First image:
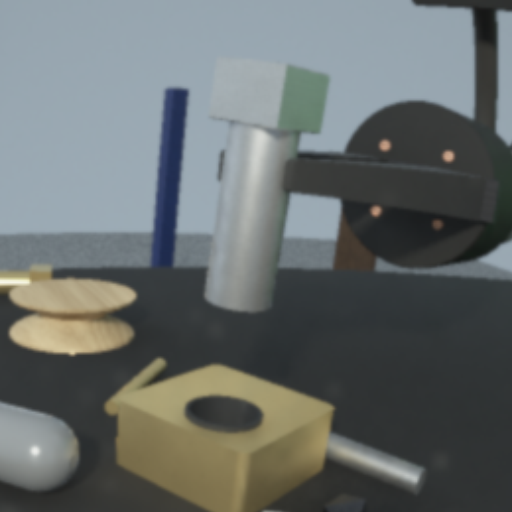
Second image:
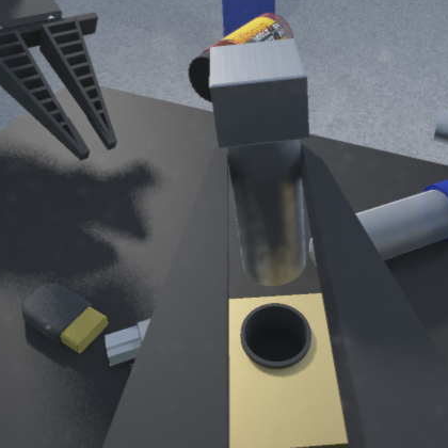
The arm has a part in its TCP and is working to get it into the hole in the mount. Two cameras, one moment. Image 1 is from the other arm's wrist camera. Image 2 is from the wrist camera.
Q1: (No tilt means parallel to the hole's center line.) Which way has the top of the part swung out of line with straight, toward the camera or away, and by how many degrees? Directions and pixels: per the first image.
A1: Toward the camera, 4°
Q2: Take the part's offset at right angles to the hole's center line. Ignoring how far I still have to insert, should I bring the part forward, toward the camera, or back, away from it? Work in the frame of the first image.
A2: I should bring it back.
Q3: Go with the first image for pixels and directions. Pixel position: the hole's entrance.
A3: (224, 410)
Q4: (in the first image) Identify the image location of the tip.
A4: (238, 300)
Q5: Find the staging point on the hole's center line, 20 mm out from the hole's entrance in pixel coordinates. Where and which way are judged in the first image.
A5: (229, 359)
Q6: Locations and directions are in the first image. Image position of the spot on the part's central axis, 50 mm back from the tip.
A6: (260, 158)
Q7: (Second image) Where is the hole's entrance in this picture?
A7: (275, 332)
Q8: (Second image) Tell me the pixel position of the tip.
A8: (274, 260)
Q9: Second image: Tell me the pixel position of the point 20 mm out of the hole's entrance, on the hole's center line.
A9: (276, 301)
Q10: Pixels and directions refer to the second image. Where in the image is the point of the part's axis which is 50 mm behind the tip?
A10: (263, 150)
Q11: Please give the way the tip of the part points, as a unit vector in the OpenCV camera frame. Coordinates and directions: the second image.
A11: [0.08, 0.85, 0.52]
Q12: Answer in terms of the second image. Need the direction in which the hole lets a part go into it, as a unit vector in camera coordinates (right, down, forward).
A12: [0.01, 0.84, 0.55]
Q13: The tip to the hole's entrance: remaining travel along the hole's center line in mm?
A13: 42.6 mm
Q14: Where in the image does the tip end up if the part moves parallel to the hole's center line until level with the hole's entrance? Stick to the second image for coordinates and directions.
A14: (273, 332)
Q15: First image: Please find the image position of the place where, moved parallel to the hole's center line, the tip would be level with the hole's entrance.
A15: (225, 411)
